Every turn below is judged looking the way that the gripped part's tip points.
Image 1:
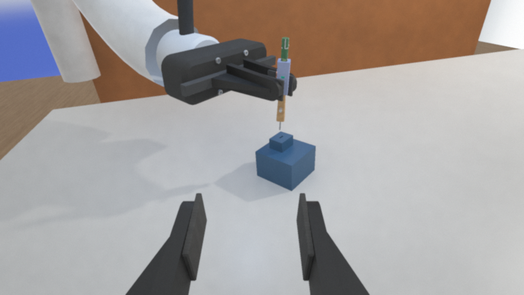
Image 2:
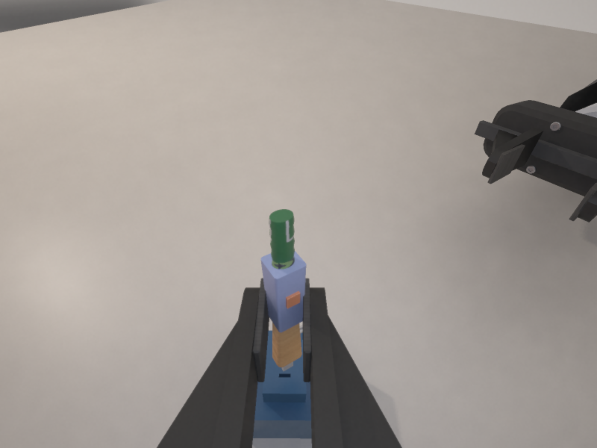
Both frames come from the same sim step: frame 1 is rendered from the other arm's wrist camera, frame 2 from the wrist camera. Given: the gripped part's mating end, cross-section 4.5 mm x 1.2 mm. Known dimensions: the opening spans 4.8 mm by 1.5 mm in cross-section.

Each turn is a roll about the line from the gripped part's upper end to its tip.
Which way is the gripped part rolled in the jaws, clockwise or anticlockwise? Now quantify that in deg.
anticlockwise, 32°
